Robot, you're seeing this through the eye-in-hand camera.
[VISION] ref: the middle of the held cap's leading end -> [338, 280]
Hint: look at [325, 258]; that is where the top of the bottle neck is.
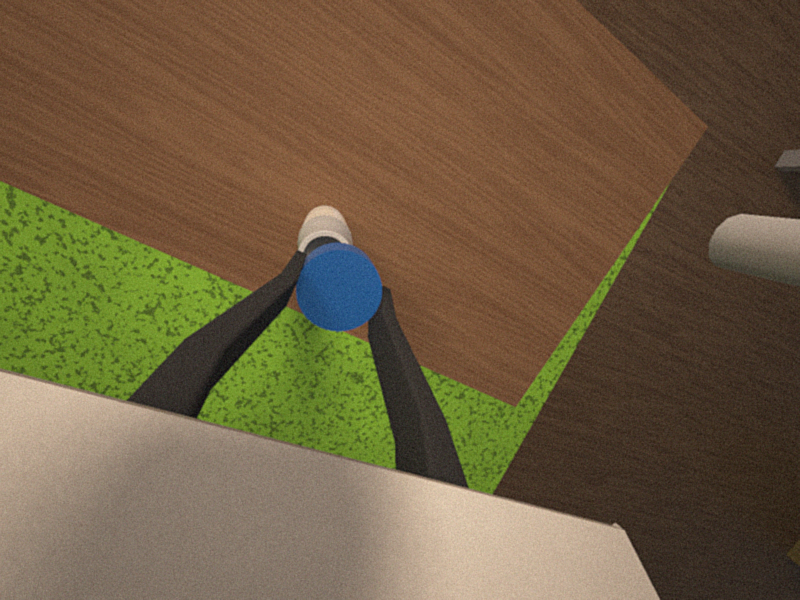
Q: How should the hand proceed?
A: Move the held cap 4.9 mm left and 2.6 mm up in the image. Then guide it straight on.
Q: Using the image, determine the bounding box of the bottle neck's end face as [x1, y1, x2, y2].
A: [298, 232, 351, 283]
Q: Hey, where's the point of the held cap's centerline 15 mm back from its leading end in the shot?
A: [339, 291]
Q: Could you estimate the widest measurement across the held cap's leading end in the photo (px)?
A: 78 px
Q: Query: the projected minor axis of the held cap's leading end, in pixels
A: 74 px
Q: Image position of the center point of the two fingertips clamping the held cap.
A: [339, 283]
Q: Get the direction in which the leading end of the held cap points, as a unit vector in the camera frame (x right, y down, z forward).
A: [-0.19, -0.31, 0.93]
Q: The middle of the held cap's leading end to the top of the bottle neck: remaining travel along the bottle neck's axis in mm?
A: Unclear when looking along the axis: about 23 to 43 mm. A side view would settle it.
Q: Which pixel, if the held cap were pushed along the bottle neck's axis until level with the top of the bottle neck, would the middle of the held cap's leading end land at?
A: [336, 263]
